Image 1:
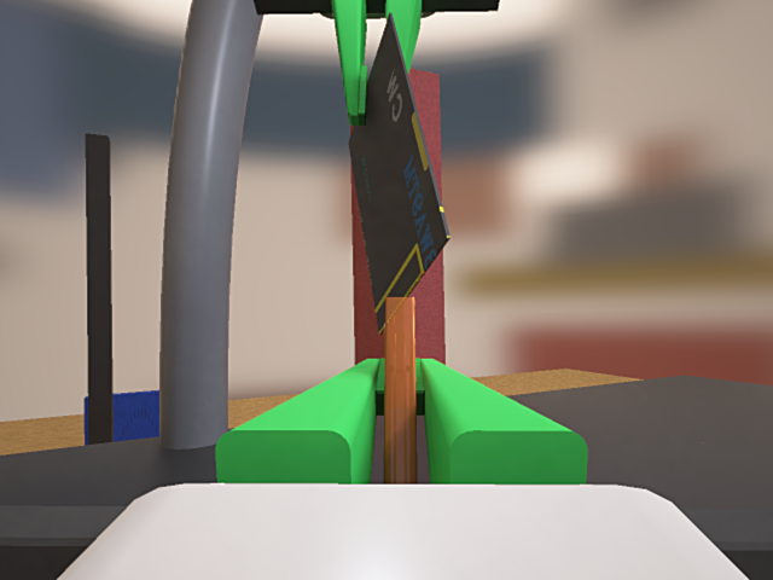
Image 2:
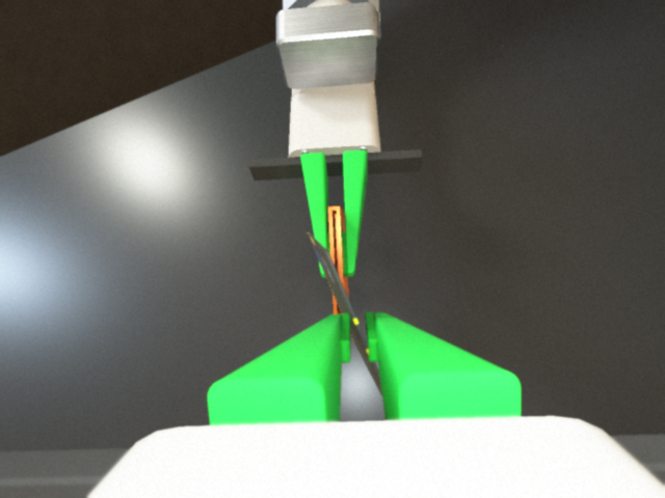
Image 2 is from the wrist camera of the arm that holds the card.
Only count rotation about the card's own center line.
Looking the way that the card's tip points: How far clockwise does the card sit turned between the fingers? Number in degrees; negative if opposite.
-19.6
